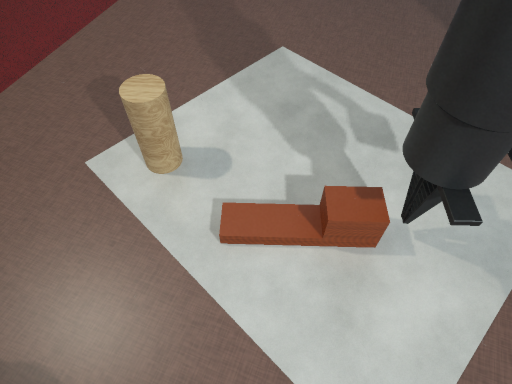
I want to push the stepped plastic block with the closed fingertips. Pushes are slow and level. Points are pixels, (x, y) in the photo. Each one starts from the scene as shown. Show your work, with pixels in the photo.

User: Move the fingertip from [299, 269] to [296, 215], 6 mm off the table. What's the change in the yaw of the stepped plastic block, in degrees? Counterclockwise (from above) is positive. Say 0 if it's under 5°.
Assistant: Center of mass: [319, 219]
Looking along the push, its line passes 20 mm left of the center of mass.
Pushing on the left turns it clockwise.
Answer: -32

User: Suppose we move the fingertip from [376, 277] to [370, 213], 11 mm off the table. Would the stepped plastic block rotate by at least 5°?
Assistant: Center of mass: [319, 219]
Looking along the push, its line passes 51 mm right of the center of mass.
Pushing on the right turns it counterclockwise.
Answer: Yes

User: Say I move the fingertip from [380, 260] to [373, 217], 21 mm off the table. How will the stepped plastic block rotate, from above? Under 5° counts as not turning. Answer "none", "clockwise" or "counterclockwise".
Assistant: Center of mass: [319, 219]
Looking along the push, its line passes 51 mm right of the center of mass.
Pushing on the right turns it counterclockwise.
Answer: counterclockwise

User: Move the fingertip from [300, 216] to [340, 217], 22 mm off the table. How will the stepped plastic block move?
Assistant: Center of mass: [319, 219]
The line of the push goes through the center of mass.
That leaves almost no lever to turn it.
Answer: It slides along with almost no turn.

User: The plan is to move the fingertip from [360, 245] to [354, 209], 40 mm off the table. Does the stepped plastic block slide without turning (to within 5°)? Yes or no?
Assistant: Center of mass: [319, 219]
Looking along the push, its line passes 28 mm right of the center of mass.
Pushing on the right turns it counterclockwise.
Answer: No

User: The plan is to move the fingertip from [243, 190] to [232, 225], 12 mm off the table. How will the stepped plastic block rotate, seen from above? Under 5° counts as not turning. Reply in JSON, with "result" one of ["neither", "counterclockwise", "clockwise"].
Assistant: Center of mass: [319, 219]
Looking along the push, its line passes 81 mm right of the center of mass.
Pushing on the right turns it counterclockwise.
Answer: {"result": "counterclockwise"}

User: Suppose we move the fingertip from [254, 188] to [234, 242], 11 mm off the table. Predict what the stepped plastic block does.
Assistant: Center of mass: [319, 219]
Looking along the push, its line passes 72 mm right of the center of mass.
Pushing on the right turns it counterclockwise.
Answer: It slides, and turns counterclockwise by about 25° (seen from above).

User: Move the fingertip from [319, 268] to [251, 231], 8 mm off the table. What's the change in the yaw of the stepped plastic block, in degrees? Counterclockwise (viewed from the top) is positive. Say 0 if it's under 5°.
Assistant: Center of mass: [319, 219]
Looking along the push, its line passes 41 mm left of the center of mass.
Pushing on the left turns it clockwise.
Answer: -10
